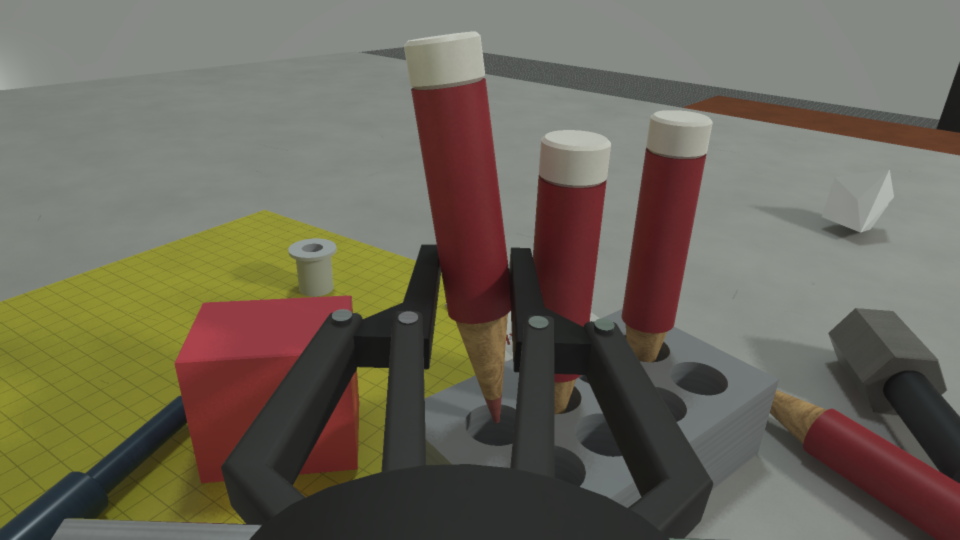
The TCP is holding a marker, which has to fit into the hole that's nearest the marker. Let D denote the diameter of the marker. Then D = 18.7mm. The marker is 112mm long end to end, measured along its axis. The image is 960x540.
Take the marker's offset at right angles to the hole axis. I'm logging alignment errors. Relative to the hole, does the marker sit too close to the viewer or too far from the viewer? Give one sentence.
It sits too far from the viewer.

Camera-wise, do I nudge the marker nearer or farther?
nearer

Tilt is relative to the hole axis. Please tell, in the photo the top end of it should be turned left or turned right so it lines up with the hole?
right

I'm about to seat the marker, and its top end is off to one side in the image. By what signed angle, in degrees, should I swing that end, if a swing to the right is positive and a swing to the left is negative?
9.2°

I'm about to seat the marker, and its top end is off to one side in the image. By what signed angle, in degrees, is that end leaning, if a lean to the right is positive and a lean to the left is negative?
-9.2°

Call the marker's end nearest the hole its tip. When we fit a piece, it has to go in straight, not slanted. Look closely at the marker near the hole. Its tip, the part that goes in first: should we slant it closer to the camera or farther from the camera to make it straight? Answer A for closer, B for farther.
B
